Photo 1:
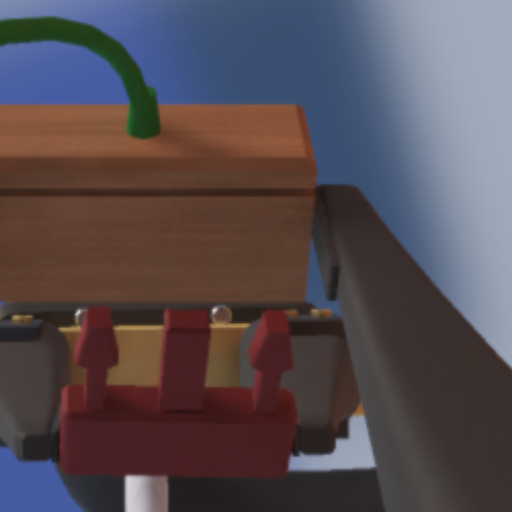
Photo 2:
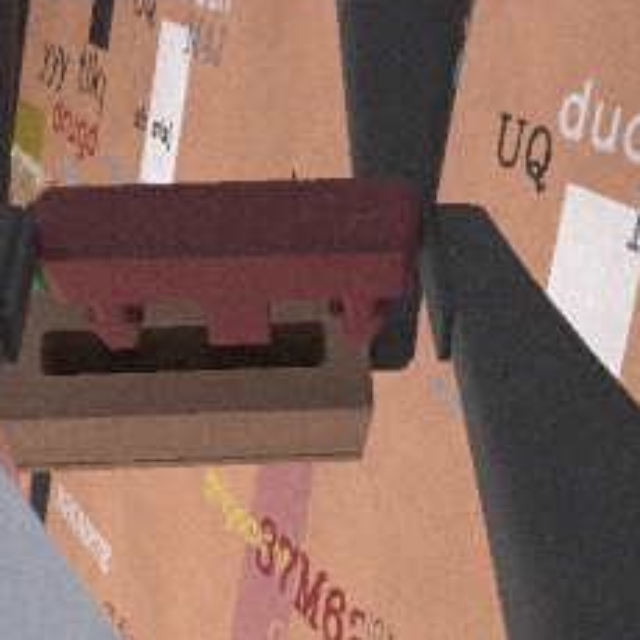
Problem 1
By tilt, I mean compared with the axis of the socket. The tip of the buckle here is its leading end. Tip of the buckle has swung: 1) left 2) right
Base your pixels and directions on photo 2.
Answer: 2
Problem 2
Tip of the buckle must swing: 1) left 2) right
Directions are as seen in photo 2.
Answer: 1
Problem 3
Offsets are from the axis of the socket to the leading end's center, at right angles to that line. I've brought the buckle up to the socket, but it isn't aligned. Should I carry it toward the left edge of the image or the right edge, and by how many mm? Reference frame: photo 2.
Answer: The left edge, 7 mm
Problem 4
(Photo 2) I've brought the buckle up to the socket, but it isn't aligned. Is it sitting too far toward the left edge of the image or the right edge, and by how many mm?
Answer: The right edge, 7 mm
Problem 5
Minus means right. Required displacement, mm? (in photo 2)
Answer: 7 mm
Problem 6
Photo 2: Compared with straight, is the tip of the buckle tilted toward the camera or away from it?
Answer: The tip is tilted 2° away from the camera.
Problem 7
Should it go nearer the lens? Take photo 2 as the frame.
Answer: No
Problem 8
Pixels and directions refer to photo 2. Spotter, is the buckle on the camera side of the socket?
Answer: Yes
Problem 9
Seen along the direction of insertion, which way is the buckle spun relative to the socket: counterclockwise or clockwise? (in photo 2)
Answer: It's spun clockwise.
